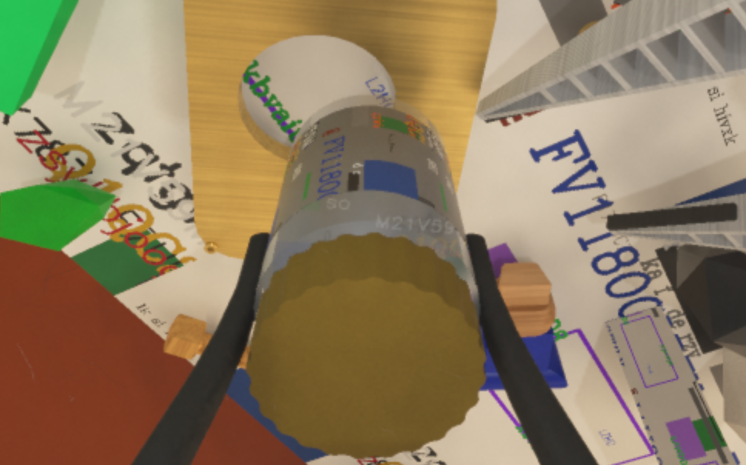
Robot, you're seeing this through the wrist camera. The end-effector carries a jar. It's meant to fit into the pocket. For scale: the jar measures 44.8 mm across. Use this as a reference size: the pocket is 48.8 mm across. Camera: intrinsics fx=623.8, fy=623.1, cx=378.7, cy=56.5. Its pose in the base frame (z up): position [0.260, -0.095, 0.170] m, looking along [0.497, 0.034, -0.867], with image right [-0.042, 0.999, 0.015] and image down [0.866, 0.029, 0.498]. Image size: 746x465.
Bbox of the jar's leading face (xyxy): [297, 98, 439, 222]
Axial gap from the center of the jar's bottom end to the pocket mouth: 19 mm
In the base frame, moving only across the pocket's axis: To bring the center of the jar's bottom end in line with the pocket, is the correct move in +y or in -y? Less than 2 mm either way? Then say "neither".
-y
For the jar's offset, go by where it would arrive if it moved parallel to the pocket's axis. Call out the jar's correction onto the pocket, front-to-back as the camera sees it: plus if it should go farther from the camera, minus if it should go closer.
-6 mm
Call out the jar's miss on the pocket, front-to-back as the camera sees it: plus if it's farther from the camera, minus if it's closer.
+6 mm
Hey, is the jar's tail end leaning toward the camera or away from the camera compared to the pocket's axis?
Toward
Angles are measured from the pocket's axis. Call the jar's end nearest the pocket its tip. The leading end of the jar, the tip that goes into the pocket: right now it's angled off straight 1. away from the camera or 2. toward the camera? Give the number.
1
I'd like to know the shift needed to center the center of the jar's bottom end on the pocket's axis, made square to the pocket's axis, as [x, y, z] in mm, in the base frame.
[-6.3, -15.9, 0.0]
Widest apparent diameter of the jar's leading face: 142 px
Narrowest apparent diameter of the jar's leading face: 123 px
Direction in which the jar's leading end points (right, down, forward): [-0.01, -0.36, 0.93]
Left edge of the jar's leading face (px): (297, 158)
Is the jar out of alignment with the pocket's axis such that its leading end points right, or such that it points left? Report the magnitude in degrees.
Right, 1 deg
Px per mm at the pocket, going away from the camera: 2.7
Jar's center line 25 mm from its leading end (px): (368, 214)
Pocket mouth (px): (317, 104)
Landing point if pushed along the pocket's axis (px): (368, 122)
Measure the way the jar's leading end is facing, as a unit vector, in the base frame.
[0.16, 0.01, -0.99]
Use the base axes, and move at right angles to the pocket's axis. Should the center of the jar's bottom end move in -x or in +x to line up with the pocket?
-x
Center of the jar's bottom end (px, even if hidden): (368, 162)
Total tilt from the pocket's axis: 9 deg
